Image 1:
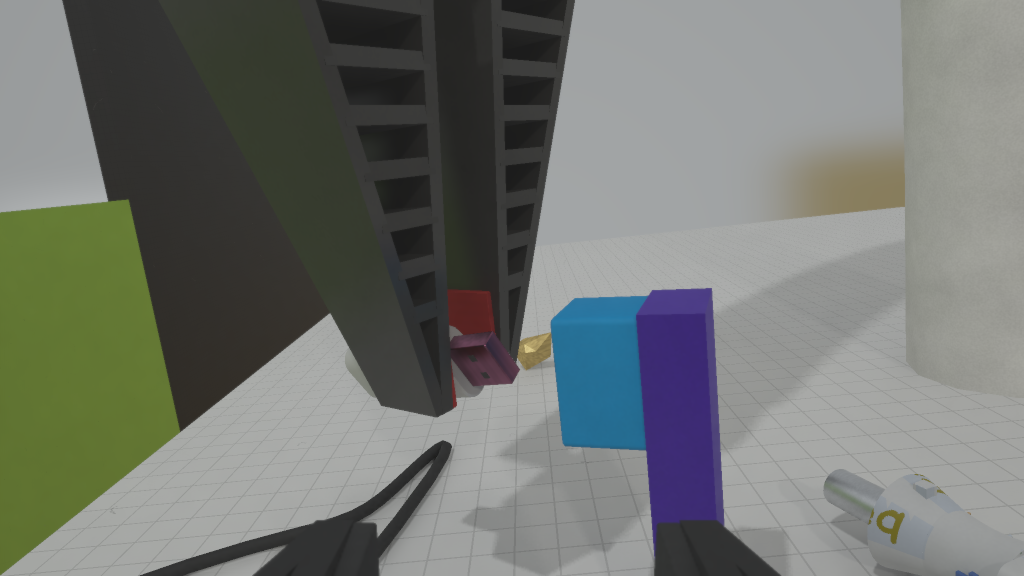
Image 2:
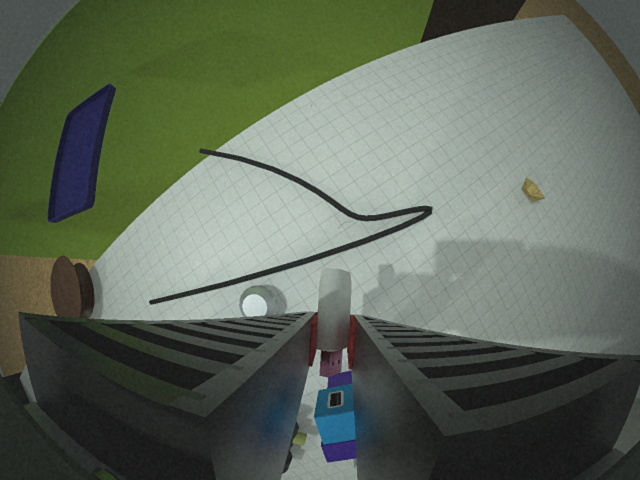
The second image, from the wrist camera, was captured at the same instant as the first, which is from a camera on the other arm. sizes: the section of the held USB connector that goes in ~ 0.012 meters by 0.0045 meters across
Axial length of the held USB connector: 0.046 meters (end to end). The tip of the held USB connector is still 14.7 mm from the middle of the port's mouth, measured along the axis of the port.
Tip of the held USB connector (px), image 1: (503, 357)
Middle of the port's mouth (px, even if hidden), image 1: (568, 369)
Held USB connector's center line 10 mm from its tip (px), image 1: (469, 360)
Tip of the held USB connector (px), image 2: (330, 374)
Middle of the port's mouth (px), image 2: (335, 399)
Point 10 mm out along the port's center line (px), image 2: (330, 381)
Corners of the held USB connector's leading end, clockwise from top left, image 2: (318, 375), (332, 370), (341, 372), (328, 377)
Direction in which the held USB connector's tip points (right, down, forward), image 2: [-0.06, 0.97, -0.25]
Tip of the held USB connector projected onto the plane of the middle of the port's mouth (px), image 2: (338, 400)
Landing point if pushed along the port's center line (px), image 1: (569, 357)
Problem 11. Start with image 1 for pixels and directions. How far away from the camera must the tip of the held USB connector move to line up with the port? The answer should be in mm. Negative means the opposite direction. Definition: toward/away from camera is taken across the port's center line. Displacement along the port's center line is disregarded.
-0.4
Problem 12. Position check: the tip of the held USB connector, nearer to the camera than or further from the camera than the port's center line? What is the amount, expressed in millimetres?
0.4 mm further
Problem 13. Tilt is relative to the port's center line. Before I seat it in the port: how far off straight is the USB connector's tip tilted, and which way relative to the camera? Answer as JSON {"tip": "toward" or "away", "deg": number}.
{"tip": "toward", "deg": 19}
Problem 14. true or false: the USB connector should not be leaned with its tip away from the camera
false
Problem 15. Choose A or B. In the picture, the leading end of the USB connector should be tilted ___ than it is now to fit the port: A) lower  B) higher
A
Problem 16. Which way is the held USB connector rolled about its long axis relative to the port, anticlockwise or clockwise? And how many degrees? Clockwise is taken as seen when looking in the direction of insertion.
27° clockwise
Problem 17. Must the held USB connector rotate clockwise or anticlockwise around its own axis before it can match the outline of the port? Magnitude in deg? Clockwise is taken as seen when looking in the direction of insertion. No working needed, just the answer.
27° anticlockwise
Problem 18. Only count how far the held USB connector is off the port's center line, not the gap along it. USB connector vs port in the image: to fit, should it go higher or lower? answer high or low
low
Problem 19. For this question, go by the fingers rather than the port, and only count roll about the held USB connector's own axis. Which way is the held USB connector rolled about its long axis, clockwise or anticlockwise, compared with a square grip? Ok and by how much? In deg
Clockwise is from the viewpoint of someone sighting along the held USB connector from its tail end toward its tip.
28° clockwise
